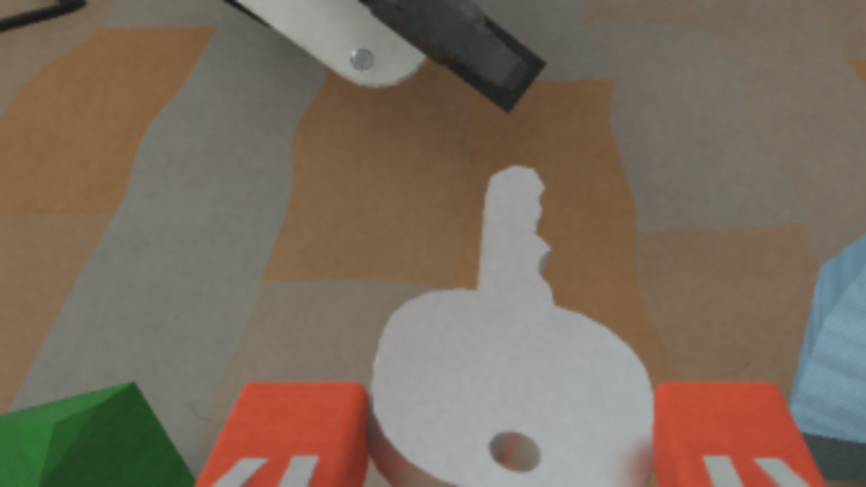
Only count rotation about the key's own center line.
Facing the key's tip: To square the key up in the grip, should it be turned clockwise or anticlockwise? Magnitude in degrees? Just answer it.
14 deg clockwise
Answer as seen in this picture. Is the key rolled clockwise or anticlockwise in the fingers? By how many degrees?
14 deg clockwise
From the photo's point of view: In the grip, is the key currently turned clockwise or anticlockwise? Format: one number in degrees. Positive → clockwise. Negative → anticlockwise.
14
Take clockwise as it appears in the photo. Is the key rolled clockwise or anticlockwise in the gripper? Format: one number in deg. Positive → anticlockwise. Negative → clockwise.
-14
